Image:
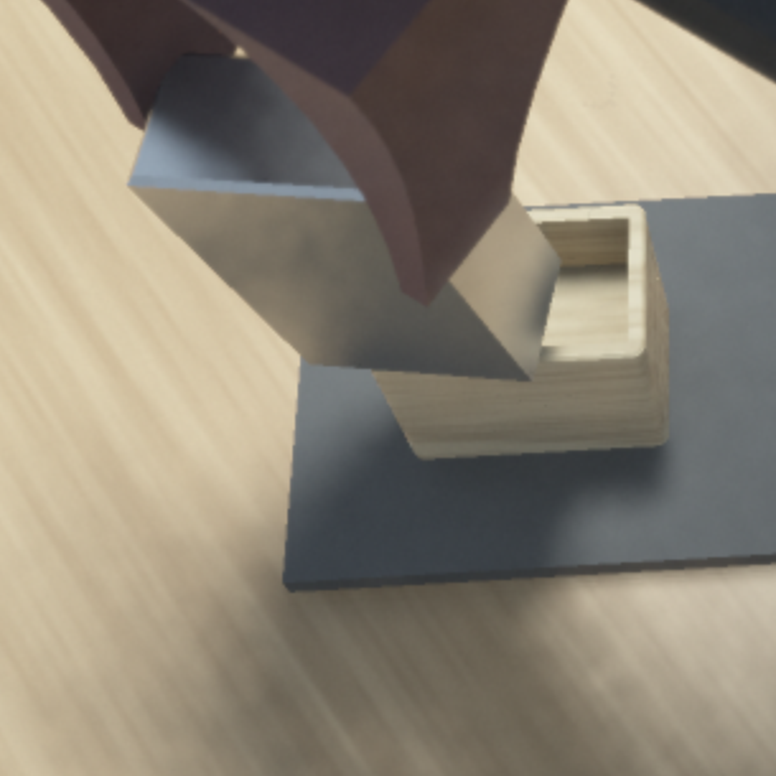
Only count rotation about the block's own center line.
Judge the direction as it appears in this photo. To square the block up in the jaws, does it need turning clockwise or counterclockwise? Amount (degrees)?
Clockwise, 23°

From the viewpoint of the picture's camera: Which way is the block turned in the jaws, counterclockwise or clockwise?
Counterclockwise

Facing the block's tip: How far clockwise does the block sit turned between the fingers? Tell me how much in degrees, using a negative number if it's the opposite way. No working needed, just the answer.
23

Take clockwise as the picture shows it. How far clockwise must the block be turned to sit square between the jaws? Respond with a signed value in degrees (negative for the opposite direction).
23
